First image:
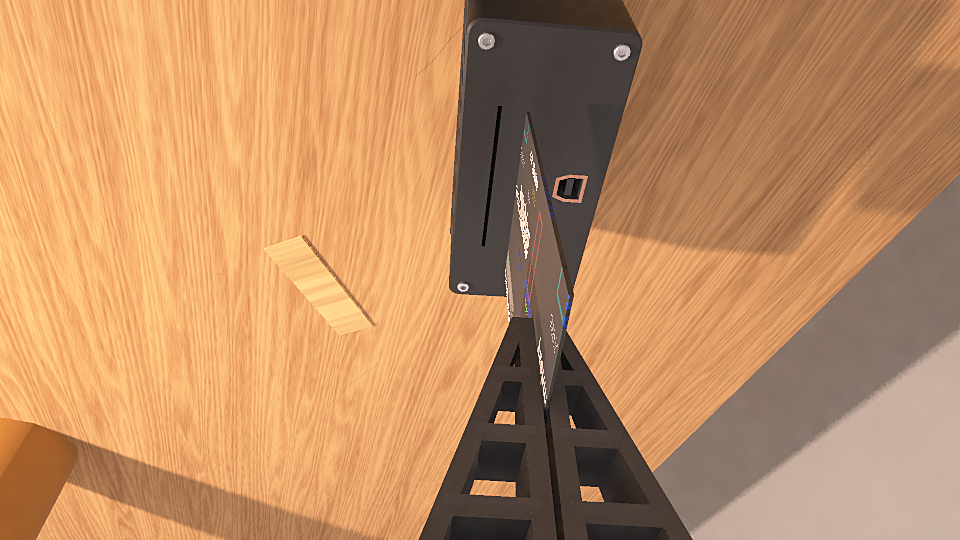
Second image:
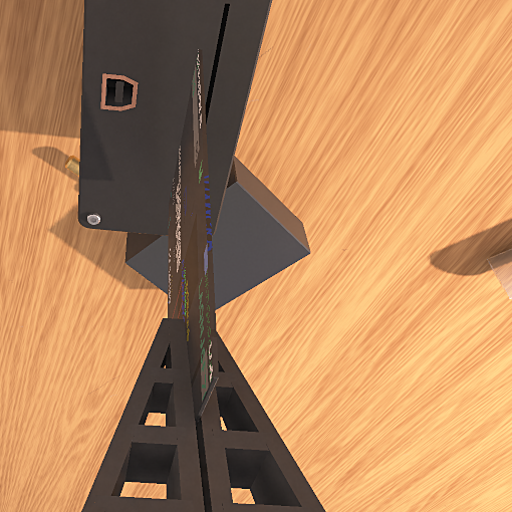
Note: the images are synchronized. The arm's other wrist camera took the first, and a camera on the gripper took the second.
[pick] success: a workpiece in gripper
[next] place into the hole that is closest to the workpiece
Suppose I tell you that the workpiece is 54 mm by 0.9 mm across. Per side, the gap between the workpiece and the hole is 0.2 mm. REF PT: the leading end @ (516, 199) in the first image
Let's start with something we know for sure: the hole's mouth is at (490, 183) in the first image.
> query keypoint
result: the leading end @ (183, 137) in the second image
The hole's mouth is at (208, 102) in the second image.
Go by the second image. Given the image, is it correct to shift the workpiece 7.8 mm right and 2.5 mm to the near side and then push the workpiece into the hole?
No. Tilt the workpiece's back end 10° to the near side, pivoting on its leading end. Then make that move, and push it straight in.
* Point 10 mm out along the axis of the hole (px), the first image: (491, 201)
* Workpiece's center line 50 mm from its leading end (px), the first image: (529, 297)
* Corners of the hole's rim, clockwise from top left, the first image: (497, 108), (502, 109), (485, 244), (481, 244)
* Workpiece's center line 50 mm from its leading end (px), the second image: (185, 285)
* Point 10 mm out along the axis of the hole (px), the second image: (210, 119)
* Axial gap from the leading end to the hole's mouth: 13.6 mm
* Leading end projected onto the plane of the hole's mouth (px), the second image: (181, 113)
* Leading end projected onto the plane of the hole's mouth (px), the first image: (514, 173)
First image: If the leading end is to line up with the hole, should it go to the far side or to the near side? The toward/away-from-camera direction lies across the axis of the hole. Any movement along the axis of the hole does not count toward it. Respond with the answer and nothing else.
Far side
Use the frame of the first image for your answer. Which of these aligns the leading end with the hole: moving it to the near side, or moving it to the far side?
Far side
